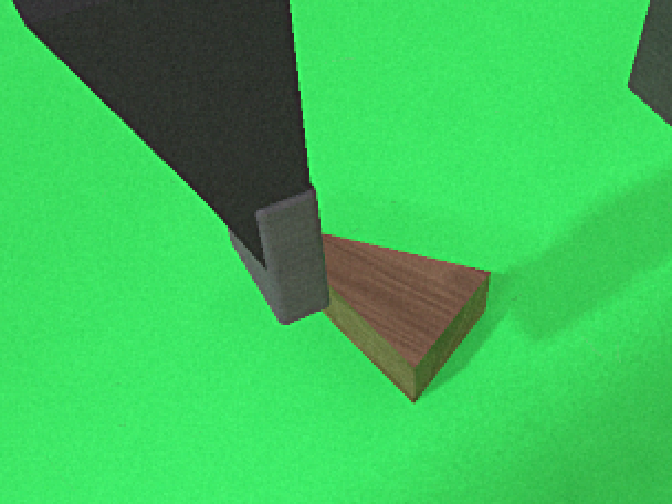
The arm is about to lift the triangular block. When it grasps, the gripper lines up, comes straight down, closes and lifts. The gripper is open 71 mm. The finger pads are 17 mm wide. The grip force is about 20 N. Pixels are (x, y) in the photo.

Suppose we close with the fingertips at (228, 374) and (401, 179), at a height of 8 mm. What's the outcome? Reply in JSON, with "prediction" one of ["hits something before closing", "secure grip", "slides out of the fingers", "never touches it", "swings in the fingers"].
{"prediction": "secure grip"}
